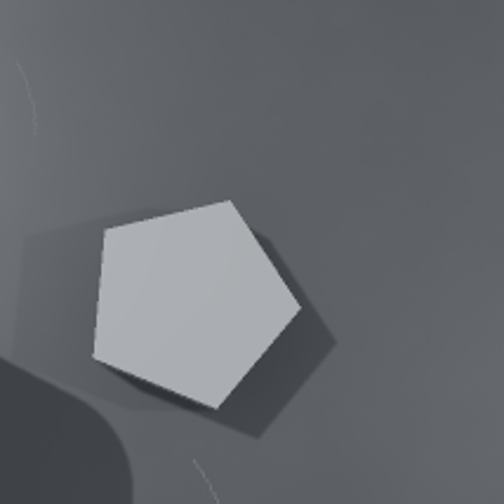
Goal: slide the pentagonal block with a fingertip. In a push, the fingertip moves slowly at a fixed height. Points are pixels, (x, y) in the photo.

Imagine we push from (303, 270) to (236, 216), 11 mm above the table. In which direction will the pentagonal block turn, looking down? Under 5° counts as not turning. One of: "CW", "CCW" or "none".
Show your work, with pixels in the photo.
In the photo, it goes mostly left.
The center of mass is at (188, 304).
The push's line passes above the center of mass.
Pushing left, above the center of mass, turns it counterclockwise.
Answer: CCW
